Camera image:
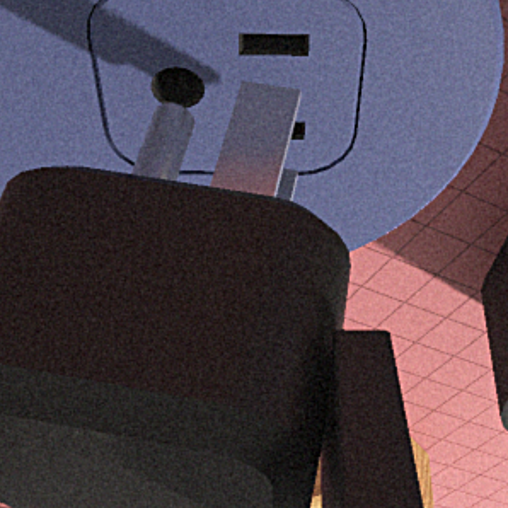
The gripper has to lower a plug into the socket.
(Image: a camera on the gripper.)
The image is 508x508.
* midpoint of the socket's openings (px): (228, 88)
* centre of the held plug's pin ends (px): (226, 123)
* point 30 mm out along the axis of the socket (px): (219, 297)
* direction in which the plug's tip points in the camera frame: [0.19, -0.82, 0.54]
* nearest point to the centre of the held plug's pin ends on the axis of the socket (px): (227, 123)
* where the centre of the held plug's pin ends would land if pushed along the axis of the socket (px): (228, 88)
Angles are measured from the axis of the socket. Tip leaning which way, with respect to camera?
Toward the camera.
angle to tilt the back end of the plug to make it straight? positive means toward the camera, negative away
+4°
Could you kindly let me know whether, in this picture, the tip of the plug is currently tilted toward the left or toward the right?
The tip is tilted toward the right.
